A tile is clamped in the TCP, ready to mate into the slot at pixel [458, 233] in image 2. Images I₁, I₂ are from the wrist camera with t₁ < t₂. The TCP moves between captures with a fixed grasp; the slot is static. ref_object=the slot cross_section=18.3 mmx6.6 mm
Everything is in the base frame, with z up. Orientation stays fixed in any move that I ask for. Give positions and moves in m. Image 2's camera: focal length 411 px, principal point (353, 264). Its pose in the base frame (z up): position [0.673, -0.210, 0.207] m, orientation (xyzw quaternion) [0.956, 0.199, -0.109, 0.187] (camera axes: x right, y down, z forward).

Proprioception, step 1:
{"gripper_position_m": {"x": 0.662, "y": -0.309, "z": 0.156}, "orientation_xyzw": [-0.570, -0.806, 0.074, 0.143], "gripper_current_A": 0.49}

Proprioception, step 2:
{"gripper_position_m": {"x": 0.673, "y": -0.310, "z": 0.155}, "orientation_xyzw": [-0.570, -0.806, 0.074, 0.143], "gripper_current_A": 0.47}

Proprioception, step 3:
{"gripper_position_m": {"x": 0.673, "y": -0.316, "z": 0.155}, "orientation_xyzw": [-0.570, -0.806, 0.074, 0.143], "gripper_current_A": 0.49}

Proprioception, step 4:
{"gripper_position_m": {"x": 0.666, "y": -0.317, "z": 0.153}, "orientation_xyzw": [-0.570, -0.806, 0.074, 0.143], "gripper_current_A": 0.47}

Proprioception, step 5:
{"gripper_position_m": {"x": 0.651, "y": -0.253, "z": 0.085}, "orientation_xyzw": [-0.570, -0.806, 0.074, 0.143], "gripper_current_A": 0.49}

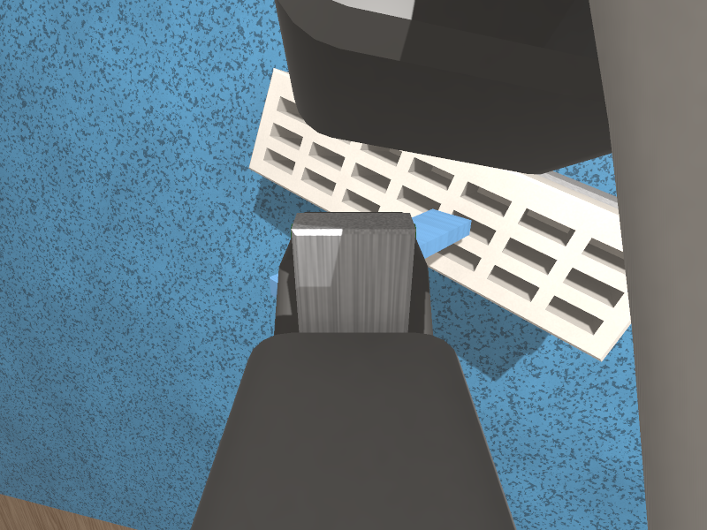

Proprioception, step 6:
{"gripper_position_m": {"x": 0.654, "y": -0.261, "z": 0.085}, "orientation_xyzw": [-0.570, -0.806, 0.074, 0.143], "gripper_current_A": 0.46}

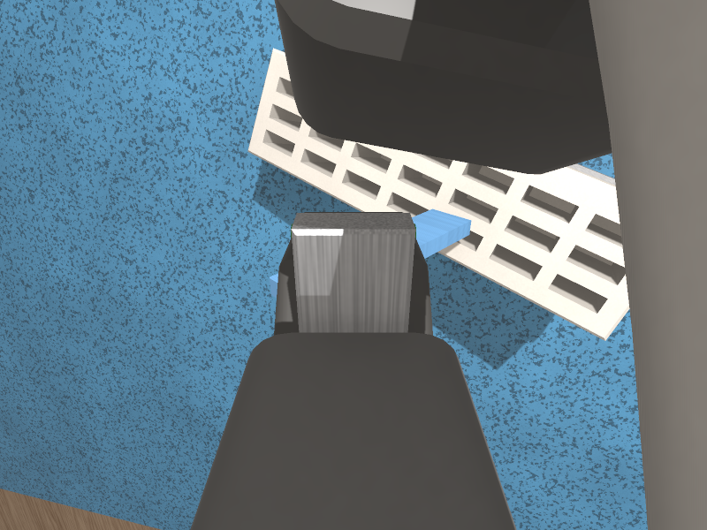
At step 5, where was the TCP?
{"x": 0.651, "y": -0.253, "z": 0.085}
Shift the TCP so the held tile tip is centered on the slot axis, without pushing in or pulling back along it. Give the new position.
{"x": 0.658, "y": -0.265, "z": 0.086}
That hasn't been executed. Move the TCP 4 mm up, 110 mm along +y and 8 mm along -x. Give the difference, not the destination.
{"x": -0.008, "y": 0.110, "z": 0.004}
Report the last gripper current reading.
0.46 A
